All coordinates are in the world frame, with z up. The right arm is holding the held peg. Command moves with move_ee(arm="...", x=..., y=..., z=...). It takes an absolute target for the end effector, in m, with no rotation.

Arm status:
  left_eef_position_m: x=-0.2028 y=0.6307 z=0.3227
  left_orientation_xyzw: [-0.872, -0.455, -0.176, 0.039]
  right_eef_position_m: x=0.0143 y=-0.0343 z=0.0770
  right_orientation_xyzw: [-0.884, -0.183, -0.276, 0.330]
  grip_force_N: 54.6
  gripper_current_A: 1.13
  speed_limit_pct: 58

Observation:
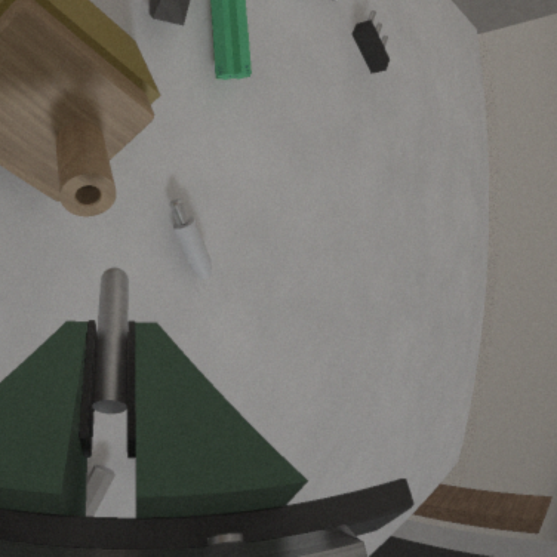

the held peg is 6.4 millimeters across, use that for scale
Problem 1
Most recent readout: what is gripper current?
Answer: 1.13 A
